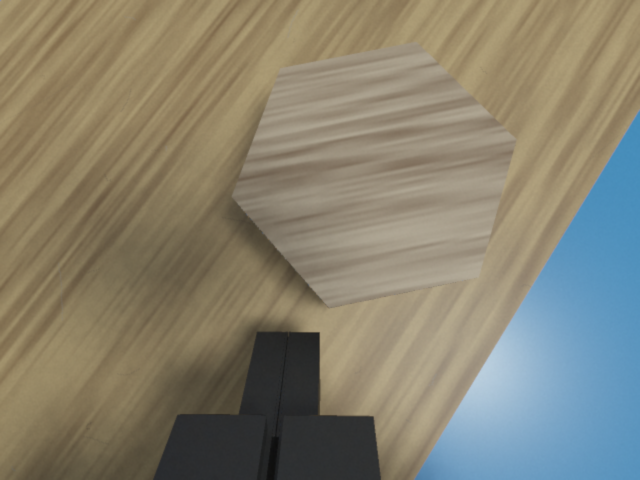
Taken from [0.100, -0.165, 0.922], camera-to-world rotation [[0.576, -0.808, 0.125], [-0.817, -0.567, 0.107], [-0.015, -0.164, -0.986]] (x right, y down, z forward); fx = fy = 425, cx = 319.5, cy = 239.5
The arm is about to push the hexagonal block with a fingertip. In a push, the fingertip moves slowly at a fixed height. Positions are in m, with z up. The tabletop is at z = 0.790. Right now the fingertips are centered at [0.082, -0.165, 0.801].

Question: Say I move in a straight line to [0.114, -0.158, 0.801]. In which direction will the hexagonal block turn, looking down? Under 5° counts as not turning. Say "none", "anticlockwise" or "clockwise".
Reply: none
